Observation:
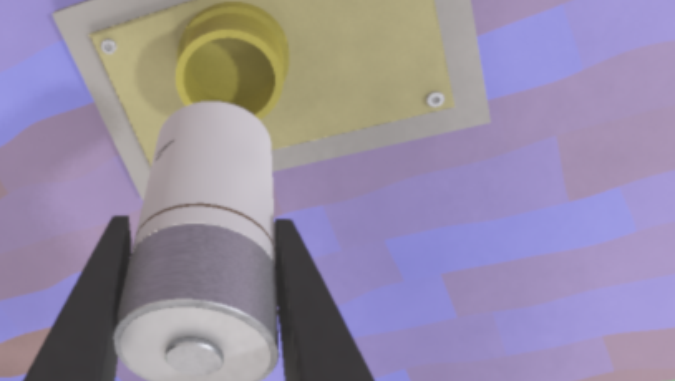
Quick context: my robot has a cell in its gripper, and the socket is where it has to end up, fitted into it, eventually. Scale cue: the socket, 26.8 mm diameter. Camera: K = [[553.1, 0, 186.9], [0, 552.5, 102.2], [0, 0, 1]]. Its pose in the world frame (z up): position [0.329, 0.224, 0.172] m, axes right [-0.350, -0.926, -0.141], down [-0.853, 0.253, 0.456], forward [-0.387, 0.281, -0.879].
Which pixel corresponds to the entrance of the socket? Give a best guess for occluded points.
(228, 80)
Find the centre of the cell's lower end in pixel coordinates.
(213, 146)
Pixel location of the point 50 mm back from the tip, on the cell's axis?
(194, 352)
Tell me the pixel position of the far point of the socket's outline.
(221, 120)
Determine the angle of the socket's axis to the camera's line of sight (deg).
25.3°
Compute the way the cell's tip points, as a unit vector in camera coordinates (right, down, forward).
[0.10, -0.58, 0.81]
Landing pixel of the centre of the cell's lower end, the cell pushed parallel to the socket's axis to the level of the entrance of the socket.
(227, 77)
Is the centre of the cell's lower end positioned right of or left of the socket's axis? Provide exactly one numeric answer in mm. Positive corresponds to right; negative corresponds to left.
-0.6
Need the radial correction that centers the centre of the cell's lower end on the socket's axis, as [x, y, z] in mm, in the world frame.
[-1.2, -0.1, 0.0]
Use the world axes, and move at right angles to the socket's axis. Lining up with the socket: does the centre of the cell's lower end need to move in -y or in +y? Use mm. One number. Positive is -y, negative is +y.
+0.1
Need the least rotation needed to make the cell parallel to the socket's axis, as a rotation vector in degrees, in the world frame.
[1, 8, 0]
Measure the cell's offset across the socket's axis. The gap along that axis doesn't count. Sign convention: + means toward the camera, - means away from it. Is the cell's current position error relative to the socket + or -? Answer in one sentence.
The error is +.
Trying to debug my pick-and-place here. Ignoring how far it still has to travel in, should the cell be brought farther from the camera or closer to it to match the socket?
Farther
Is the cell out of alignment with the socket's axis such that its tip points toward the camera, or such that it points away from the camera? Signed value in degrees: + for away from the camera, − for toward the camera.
-7.4
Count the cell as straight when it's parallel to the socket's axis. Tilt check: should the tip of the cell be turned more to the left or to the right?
right
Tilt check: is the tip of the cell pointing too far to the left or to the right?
left
